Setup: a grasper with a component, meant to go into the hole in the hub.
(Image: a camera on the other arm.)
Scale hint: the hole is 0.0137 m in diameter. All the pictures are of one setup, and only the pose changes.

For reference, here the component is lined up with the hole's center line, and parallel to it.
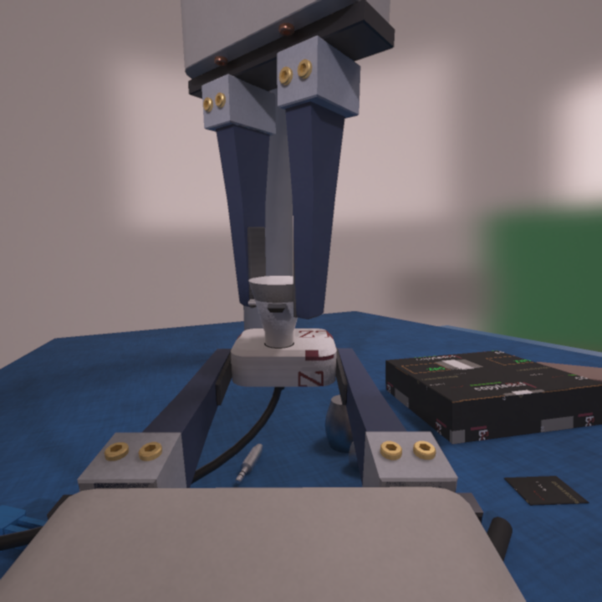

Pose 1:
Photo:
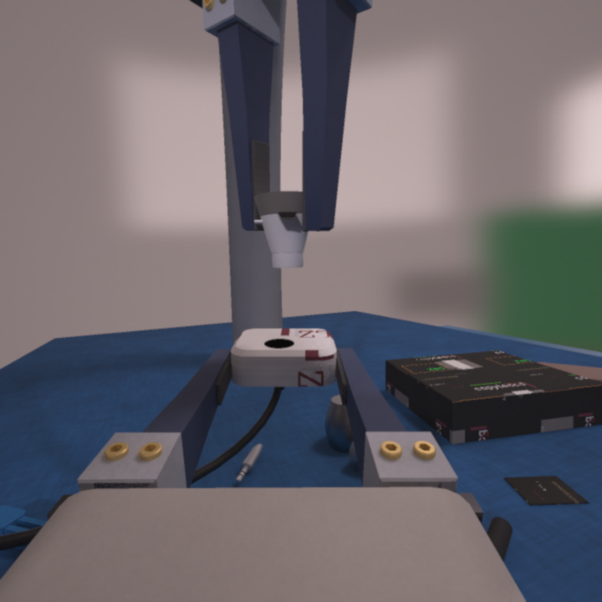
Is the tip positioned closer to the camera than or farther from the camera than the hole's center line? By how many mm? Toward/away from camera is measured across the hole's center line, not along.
3.5 mm closer
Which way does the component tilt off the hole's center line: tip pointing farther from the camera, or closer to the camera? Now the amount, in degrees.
4.7 degrees closer
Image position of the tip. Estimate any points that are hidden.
x=288, y=267
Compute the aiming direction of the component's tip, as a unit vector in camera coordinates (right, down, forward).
[0.03, 0.99, 0.13]
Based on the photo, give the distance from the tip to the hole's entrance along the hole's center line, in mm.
34.9
